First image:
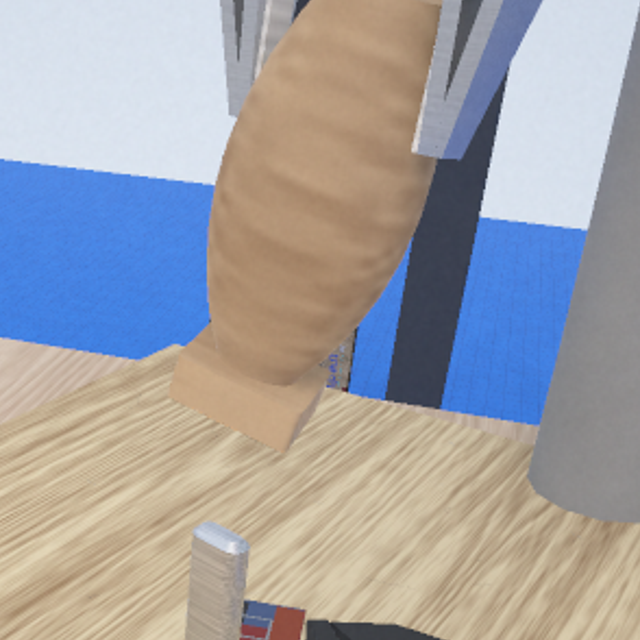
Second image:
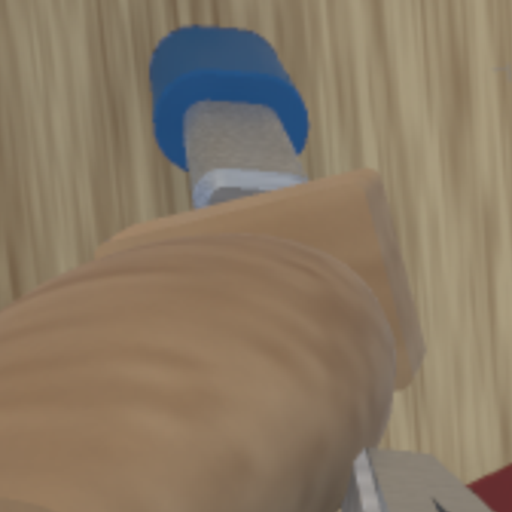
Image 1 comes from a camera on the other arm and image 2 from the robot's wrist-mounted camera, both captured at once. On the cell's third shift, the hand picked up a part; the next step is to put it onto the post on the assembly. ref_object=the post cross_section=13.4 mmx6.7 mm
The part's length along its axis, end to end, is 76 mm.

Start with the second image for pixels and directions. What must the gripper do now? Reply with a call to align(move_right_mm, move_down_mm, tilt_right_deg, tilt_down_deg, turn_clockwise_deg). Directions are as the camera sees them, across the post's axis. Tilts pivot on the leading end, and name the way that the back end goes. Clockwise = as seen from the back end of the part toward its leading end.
align(0.2, -2.5, 16, 2, 21)
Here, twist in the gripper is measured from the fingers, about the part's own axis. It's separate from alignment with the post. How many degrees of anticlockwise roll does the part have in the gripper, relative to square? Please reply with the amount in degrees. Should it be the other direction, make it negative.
21
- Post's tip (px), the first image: (221, 531)
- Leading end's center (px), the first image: (242, 403)
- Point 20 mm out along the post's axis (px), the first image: (230, 442)
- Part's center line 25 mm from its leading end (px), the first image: (283, 290)
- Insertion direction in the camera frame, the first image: [-0.05, 0.86, 0.51]
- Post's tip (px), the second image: (255, 204)
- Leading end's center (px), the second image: (272, 292)
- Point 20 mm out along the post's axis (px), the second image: (269, 247)
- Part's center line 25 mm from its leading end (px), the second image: (207, 359)
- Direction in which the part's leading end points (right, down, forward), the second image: [0.30, -0.19, 0.94]
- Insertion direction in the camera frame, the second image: [0.02, -0.24, 0.97]
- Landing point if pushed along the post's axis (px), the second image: (253, 227)
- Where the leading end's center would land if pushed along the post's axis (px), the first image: (229, 527)
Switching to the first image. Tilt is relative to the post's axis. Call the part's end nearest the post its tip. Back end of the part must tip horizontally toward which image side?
Left
